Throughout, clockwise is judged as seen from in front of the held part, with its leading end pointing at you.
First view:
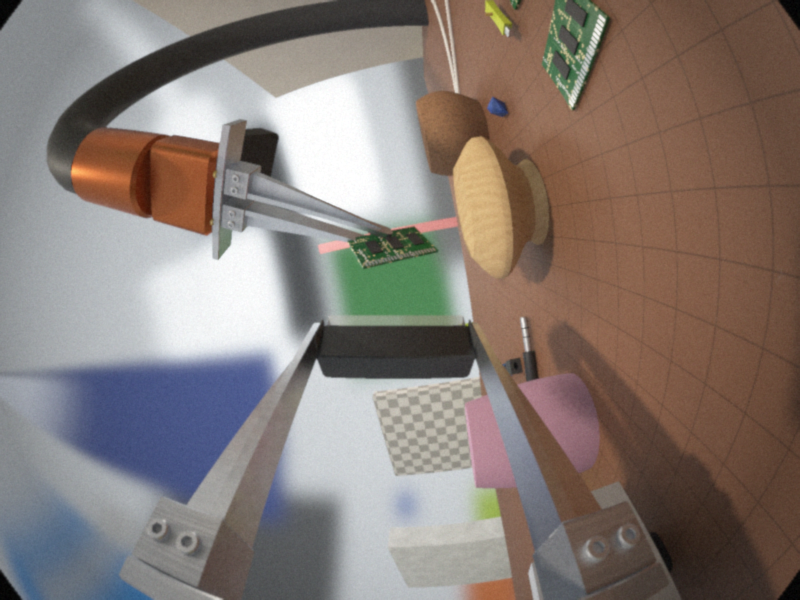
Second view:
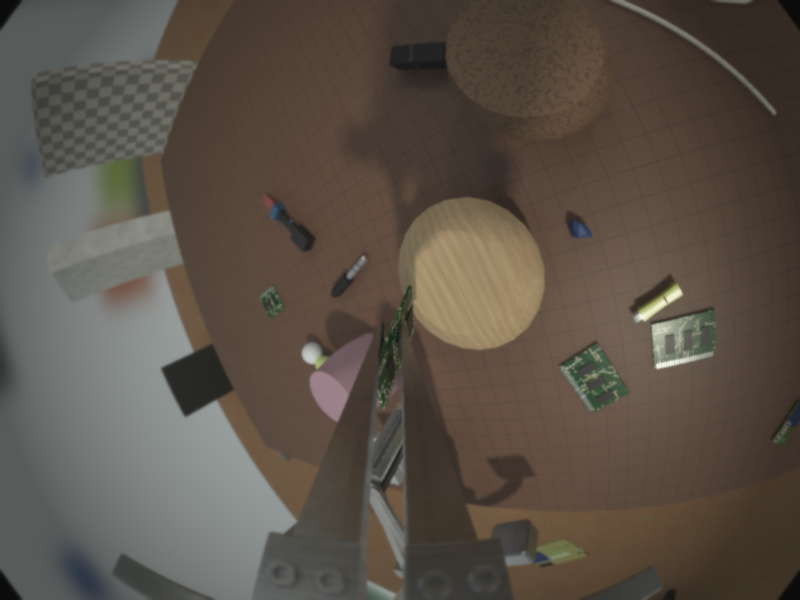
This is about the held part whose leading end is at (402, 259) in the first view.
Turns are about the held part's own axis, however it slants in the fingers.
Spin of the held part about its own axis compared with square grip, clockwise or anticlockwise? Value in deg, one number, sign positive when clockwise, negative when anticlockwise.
-18
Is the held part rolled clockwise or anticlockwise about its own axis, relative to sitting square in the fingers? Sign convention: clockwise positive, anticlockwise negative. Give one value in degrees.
-18
